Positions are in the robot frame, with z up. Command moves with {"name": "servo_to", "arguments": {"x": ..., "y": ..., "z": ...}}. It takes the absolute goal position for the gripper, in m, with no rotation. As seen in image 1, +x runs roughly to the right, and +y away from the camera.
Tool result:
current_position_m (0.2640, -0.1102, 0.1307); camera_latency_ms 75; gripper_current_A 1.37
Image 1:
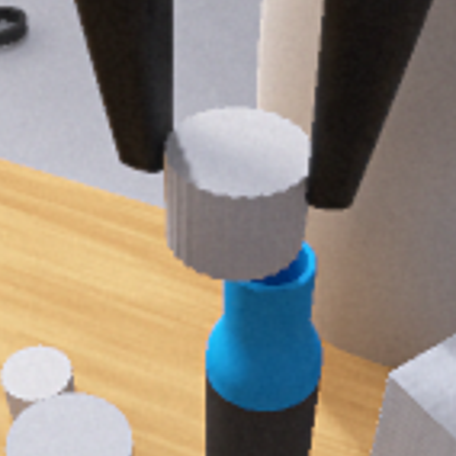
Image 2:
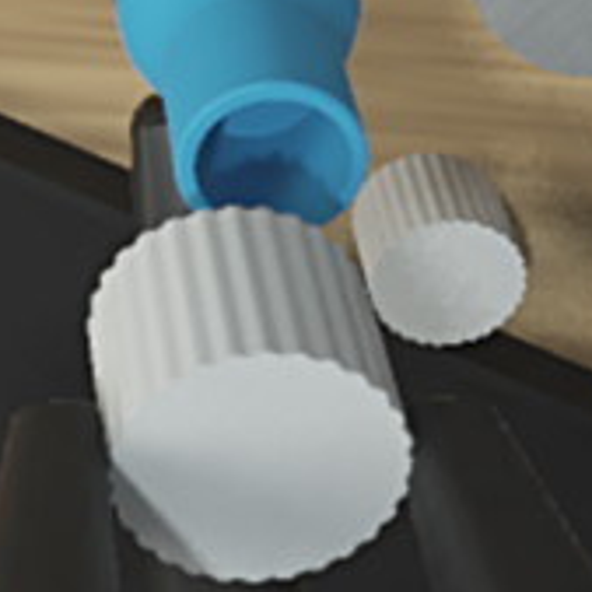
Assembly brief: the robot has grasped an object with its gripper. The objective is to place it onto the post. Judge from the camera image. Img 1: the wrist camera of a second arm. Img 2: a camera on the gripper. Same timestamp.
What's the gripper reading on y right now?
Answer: -0.1102 m

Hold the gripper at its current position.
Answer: {"name": "servo_to", "arguments": {"x": 0.2640, "y": -0.1102, "z": 0.1307}}

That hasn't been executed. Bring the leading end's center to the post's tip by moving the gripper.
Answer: {"name": "servo_to", "arguments": {"x": 0.2700, "y": -0.1054, "z": 0.1211}}
